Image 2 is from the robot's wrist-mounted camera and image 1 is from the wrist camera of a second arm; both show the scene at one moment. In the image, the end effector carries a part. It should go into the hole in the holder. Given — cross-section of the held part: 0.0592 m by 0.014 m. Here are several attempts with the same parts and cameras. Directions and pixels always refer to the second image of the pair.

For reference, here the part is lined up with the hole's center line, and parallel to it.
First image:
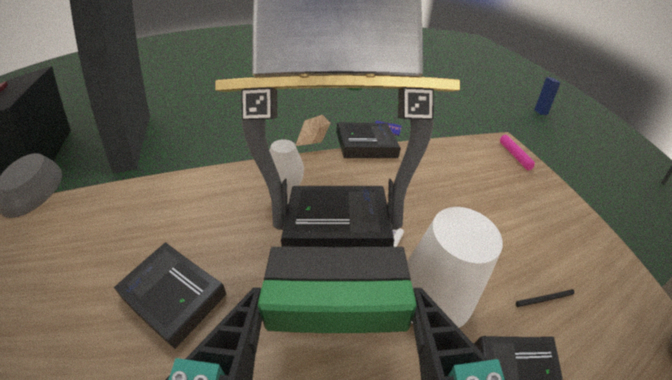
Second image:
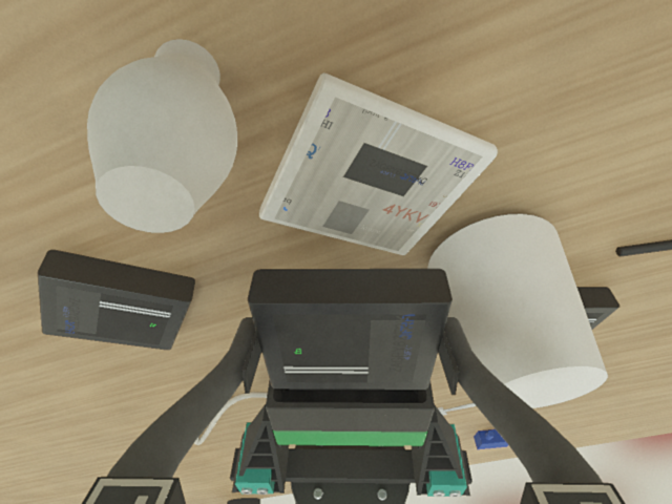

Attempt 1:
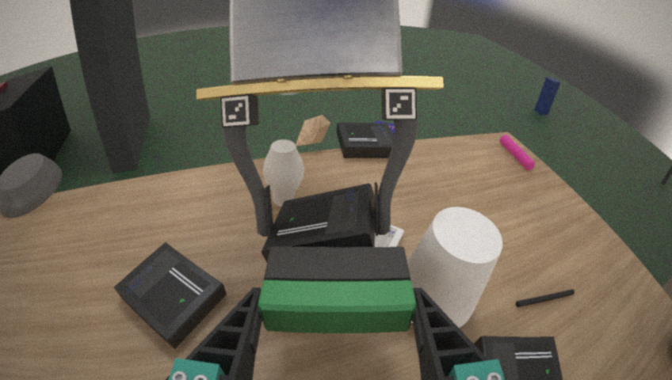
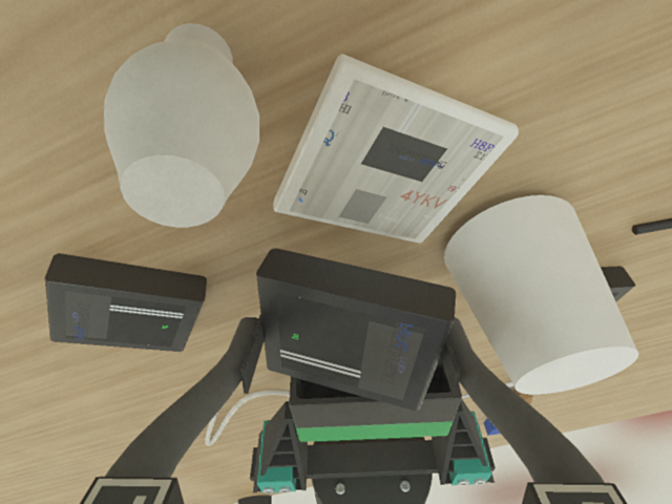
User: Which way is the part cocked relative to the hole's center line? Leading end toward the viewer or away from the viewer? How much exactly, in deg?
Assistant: 4° toward
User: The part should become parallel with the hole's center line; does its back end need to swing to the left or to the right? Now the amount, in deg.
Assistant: 6° left
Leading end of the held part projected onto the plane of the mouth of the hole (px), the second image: (344, 380)
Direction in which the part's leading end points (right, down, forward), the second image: [-0.05, 0.75, 0.66]

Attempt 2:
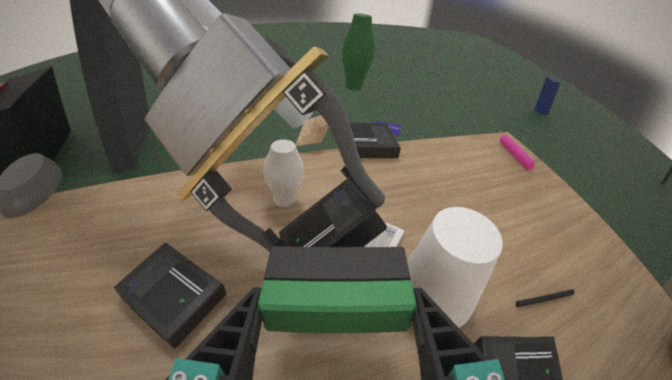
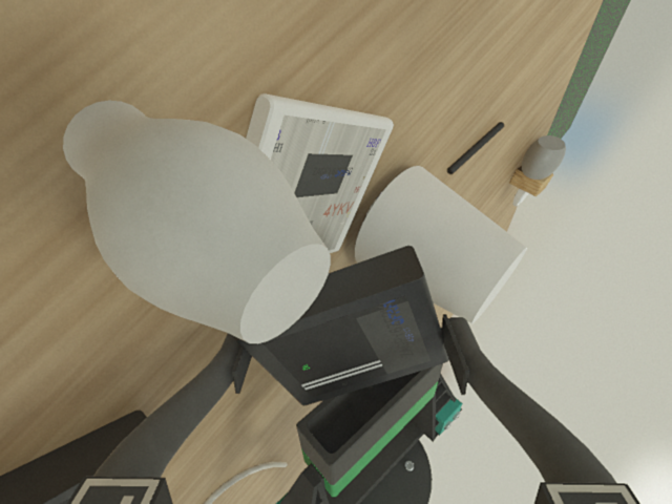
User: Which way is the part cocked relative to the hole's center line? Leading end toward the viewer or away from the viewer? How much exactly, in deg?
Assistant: 5° away
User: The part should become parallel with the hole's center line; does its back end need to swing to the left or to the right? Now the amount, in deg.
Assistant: 18° right
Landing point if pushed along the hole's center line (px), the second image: (369, 380)
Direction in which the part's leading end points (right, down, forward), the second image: [0.34, 0.65, 0.68]

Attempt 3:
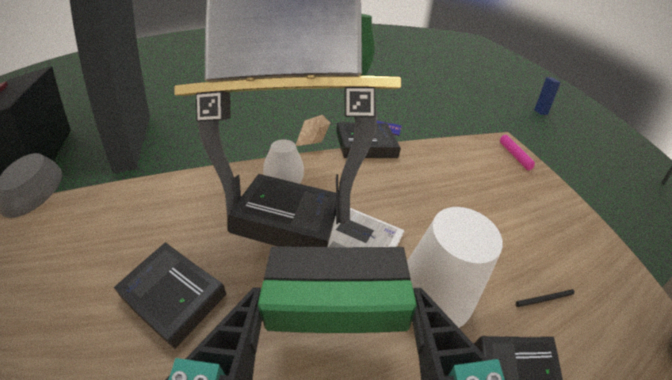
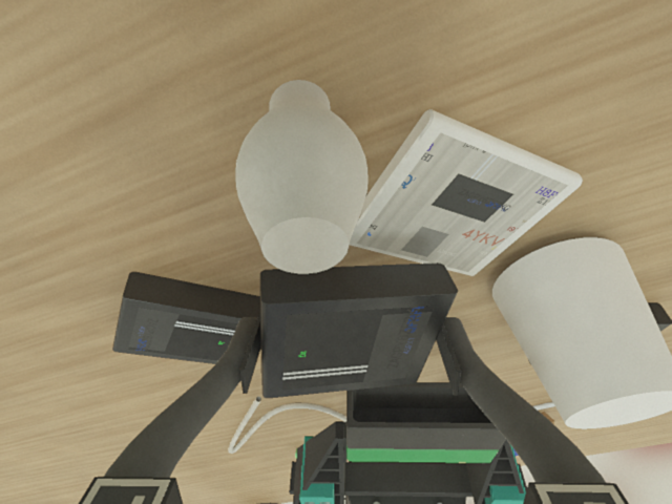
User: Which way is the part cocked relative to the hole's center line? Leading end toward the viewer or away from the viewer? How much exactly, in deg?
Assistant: 4° toward
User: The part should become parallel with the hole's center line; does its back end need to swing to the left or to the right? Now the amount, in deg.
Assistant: 7° left
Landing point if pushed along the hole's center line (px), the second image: (341, 399)
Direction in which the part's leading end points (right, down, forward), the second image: [-0.11, 0.75, 0.65]
